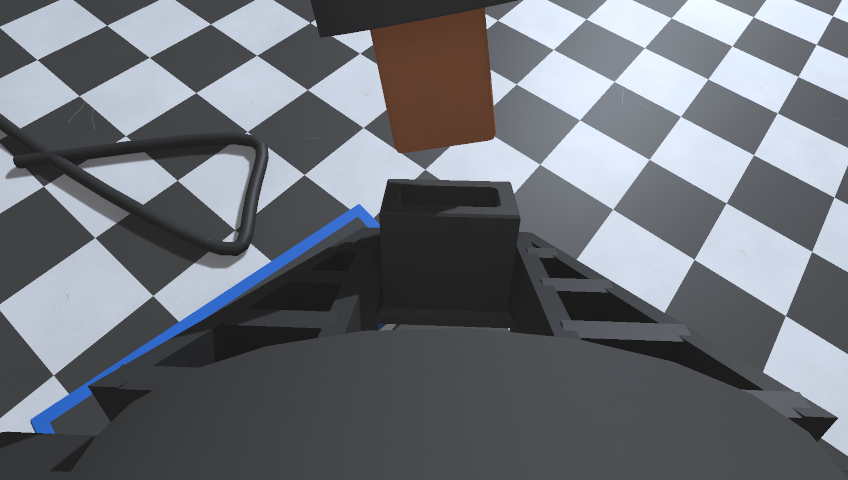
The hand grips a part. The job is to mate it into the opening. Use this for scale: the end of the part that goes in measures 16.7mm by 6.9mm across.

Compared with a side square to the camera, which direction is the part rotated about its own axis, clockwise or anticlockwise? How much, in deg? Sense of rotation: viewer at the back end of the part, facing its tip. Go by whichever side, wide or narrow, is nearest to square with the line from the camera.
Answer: Clockwise, 4 degrees

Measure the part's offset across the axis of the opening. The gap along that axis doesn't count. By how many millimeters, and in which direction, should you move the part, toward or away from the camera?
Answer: 4.5 mm toward the camera

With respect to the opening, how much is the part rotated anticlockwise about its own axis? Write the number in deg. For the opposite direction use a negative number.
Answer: -1

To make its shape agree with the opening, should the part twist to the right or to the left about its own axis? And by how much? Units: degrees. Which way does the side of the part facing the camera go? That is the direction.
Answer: Right, 1 degree

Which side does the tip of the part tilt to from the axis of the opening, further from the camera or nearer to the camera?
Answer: Nearer

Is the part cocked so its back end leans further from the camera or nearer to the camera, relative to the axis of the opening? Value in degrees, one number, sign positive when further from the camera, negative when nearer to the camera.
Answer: 4

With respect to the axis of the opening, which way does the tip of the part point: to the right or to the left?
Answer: Right

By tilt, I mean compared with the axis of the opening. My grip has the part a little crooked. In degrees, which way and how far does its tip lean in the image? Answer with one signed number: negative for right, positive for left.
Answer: -11°
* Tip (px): (445, 140)
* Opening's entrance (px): (449, 195)
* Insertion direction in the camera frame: [0.00, 0.83, 0.56]
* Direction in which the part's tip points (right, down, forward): [0.17, 0.86, 0.49]
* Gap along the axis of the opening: 8.0 mm
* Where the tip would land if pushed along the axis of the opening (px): (444, 183)
